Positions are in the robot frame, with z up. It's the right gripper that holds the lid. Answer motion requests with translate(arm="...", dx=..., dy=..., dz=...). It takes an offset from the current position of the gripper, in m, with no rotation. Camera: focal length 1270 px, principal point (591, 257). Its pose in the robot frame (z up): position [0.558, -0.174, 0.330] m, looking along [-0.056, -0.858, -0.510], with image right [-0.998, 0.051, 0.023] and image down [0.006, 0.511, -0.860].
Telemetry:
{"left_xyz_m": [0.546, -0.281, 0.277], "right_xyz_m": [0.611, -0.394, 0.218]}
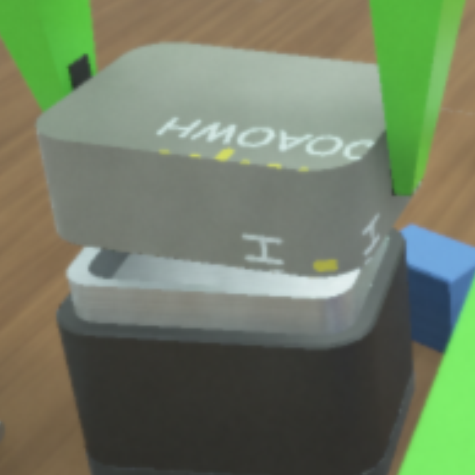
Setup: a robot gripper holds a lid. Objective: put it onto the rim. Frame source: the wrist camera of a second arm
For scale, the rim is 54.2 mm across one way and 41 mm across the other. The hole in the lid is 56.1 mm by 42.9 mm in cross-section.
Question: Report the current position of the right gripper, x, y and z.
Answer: [0.611, -0.394, 0.218]
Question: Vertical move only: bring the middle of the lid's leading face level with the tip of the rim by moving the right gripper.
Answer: translate(arm="right", dx=0.000, dy=0.000, dz=-0.008)
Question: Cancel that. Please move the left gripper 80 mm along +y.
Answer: translate(arm="left", dx=0.000, dy=0.080, dz=0.000)
